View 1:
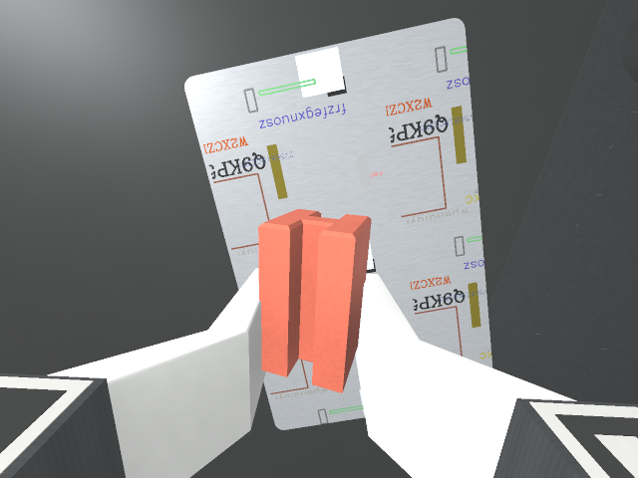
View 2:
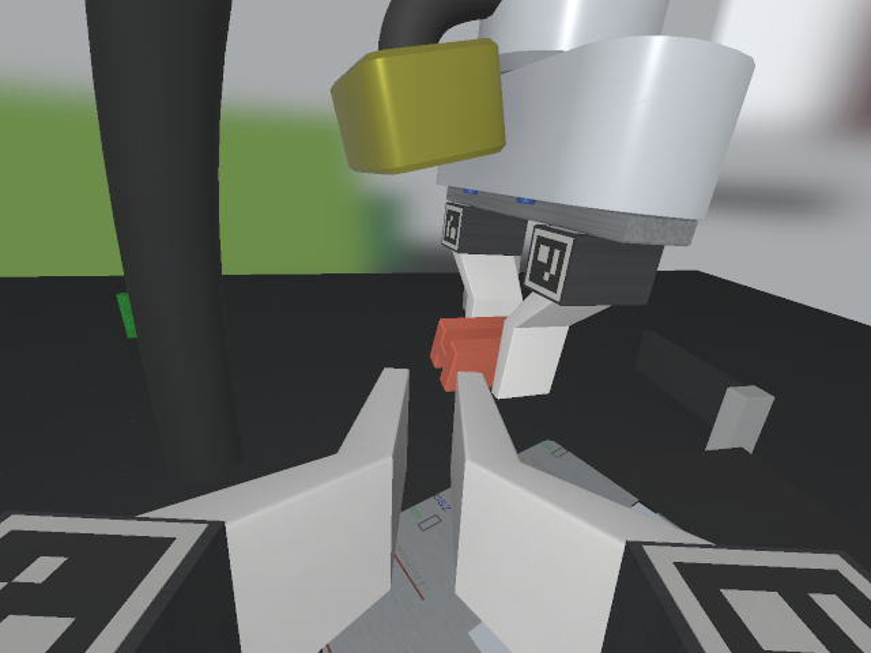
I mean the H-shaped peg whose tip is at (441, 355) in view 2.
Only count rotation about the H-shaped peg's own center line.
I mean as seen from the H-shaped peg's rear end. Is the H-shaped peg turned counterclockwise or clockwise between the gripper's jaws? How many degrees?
Counterclockwise, 17.5 deg
